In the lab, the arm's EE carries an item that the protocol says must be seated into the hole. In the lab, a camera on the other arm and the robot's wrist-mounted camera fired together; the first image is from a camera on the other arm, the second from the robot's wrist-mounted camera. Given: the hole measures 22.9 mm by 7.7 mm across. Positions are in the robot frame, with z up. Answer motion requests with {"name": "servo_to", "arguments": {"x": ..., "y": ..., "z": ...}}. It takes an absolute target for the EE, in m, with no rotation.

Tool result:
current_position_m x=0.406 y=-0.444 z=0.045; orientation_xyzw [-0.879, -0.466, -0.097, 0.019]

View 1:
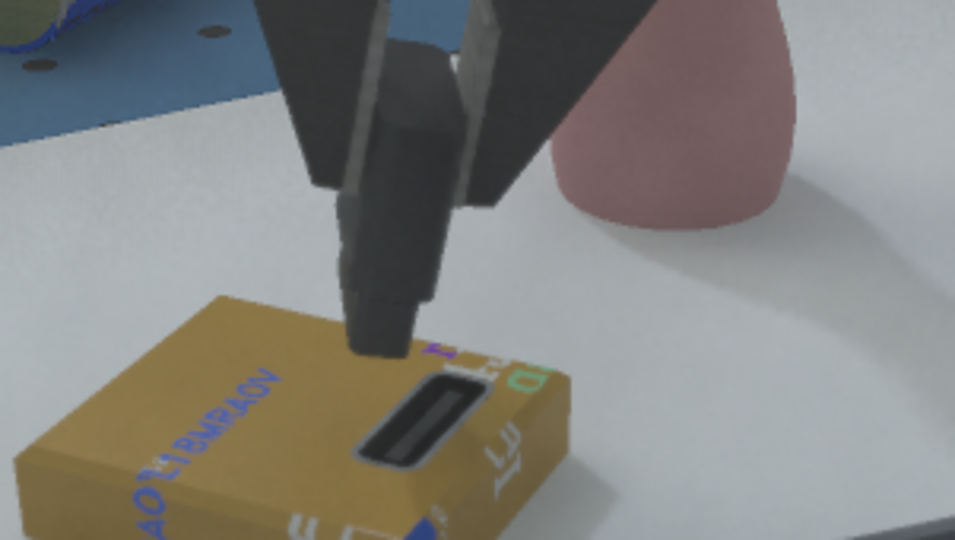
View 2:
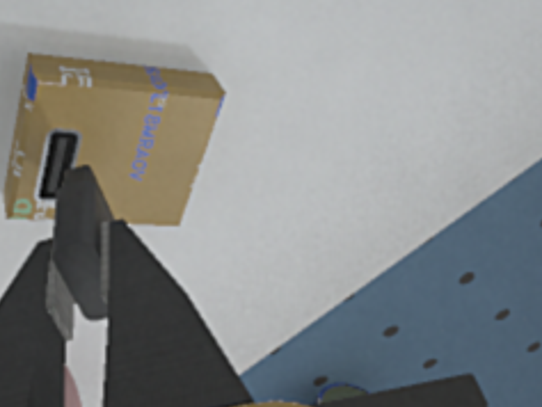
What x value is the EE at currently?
0.406
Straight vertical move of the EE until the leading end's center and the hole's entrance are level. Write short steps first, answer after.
Now at x=0.406 y=-0.444 z=0.045
Move by x=0.000 y=0.000 z=-0.014
x: 0.406 + 0.000 = 0.406
y: -0.444 + 0.000 = -0.444
z: 0.045 - 0.014 = 0.031
Answer: {"name": "servo_to", "arguments": {"x": 0.406, "y": -0.444, "z": 0.031}}
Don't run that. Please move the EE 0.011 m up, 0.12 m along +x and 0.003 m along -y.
{"name": "servo_to", "arguments": {"x": 0.526, "y": -0.447, "z": 0.056}}
